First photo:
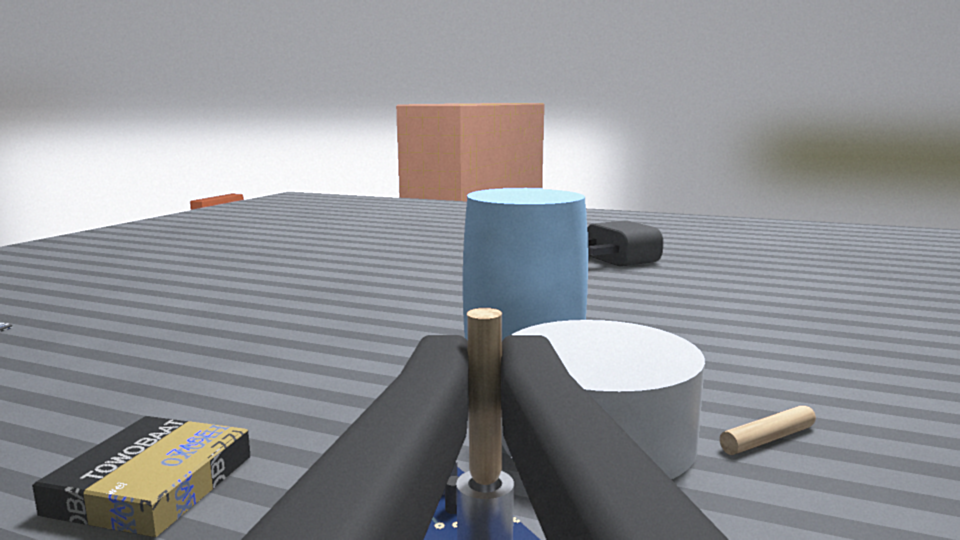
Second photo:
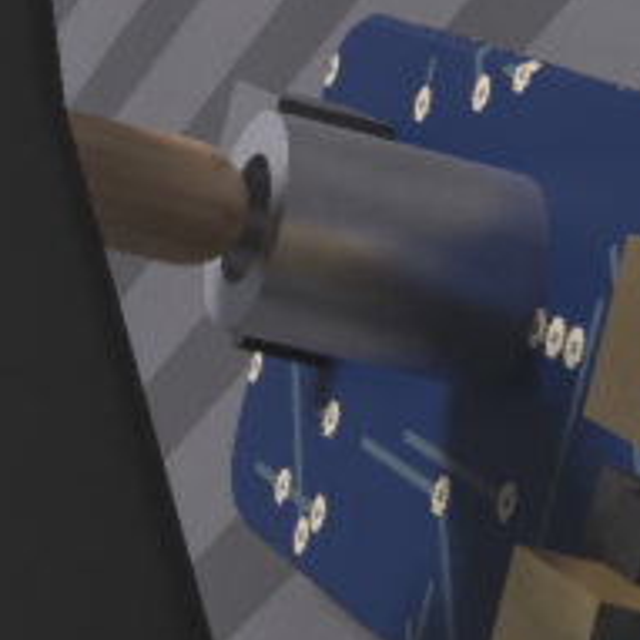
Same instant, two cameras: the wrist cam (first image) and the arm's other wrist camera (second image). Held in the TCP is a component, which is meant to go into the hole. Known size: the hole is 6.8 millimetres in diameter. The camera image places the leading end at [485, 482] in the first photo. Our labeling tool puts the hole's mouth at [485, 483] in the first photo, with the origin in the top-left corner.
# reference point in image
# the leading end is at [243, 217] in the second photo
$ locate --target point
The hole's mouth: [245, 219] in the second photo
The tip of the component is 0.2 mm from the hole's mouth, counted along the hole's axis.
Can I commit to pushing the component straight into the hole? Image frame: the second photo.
Yes. It's lined up and straight, so push it straight in.
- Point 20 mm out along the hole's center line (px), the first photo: [485, 388]
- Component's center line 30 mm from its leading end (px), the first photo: [484, 337]
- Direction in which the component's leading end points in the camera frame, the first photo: [0.01, 0.97, 0.24]
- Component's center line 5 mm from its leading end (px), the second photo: [150, 194]
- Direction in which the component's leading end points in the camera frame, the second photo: [0.95, 0.26, 0.18]
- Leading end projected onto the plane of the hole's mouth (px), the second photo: [245, 217]
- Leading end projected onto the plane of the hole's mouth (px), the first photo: [485, 483]
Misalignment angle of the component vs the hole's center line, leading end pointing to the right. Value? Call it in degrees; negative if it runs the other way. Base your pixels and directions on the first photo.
0
